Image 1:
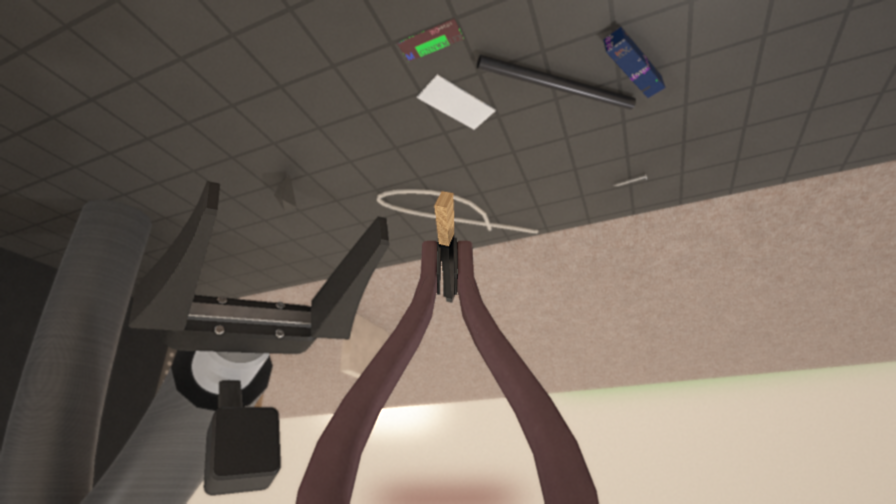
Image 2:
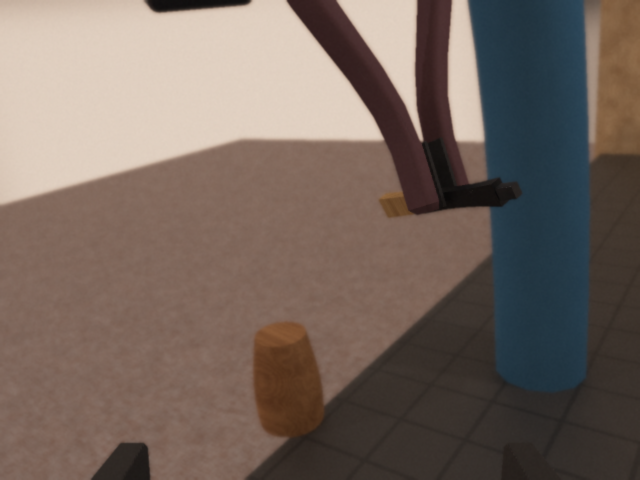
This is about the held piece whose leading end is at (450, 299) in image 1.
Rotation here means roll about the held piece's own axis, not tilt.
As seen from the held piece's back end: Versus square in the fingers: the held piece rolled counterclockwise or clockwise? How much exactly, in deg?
clockwise, 18 degrees
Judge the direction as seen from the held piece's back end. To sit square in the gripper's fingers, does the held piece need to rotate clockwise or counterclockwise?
counterclockwise
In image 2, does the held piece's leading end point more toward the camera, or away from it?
toward
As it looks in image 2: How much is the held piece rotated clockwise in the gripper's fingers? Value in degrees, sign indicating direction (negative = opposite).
-18
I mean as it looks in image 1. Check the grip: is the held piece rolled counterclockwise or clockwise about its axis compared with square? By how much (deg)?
clockwise, 18 degrees
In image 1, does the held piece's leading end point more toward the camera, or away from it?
away
